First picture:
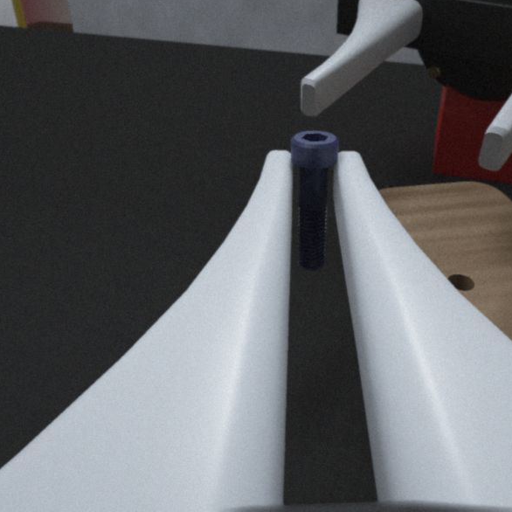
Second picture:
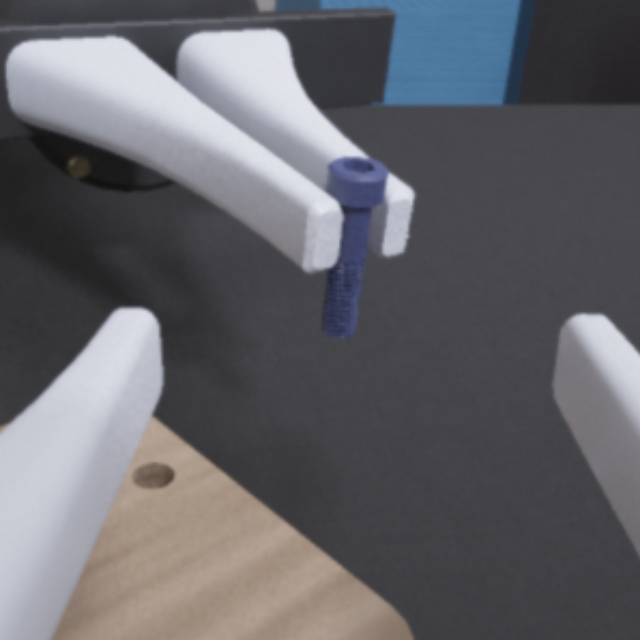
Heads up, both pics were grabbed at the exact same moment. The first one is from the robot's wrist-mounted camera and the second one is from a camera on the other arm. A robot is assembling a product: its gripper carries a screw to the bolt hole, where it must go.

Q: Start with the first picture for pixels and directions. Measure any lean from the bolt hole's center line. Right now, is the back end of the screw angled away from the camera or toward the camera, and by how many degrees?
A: Away from the camera, 3 degrees
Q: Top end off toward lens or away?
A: away
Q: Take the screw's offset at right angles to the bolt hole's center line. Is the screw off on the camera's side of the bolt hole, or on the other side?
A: the camera's side
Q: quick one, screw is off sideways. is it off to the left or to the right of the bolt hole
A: to the left
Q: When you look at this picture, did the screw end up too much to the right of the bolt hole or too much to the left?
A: left
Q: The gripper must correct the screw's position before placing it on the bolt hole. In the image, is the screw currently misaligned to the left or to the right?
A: To the left
